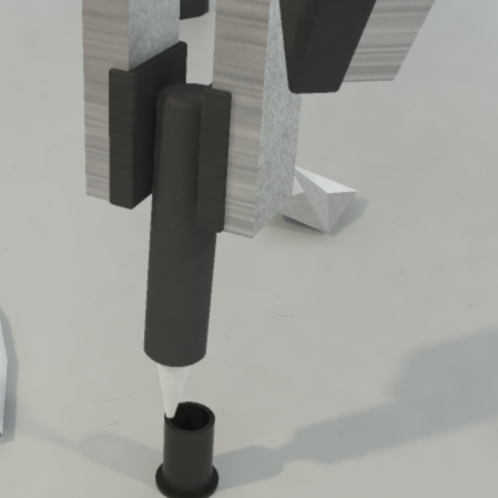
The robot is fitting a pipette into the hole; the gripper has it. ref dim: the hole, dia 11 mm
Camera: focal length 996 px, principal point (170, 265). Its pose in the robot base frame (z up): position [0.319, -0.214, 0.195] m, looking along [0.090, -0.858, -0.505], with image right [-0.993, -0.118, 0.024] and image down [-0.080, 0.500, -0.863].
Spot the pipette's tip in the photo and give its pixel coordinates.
(170, 415)

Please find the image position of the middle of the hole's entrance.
(189, 417)

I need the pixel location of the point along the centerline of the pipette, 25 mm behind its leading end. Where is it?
(175, 336)

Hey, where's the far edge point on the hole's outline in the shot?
(189, 404)

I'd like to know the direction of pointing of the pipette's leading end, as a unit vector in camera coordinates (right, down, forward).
[-0.06, 0.88, 0.46]

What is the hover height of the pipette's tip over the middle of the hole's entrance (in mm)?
2.2

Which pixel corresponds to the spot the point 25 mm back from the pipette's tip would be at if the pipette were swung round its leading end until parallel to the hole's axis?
(172, 338)

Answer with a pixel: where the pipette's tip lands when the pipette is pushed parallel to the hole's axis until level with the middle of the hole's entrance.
(169, 421)

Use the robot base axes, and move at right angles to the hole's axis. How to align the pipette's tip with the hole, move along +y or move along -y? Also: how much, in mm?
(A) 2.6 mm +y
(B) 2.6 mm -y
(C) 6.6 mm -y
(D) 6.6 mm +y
B

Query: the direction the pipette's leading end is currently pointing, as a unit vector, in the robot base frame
[0.03, 0.05, -1.00]

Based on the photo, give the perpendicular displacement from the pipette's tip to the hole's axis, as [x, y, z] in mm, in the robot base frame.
[-5.1, -2.6, 0.0]

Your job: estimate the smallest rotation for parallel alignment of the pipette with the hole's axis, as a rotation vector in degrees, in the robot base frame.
[-3, 2, 0]

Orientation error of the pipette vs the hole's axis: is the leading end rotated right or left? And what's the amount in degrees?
2.0 degrees left

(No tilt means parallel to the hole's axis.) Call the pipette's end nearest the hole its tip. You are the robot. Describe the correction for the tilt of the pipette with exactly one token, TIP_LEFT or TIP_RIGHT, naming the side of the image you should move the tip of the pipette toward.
TIP_RIGHT

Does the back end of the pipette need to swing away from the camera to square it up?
No

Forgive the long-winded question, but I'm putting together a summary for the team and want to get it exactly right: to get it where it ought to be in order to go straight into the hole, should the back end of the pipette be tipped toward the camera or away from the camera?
Toward

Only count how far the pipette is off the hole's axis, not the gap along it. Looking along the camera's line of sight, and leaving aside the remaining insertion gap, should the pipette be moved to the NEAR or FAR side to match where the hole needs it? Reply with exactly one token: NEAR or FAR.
FAR

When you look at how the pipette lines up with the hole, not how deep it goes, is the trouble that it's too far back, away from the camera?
No
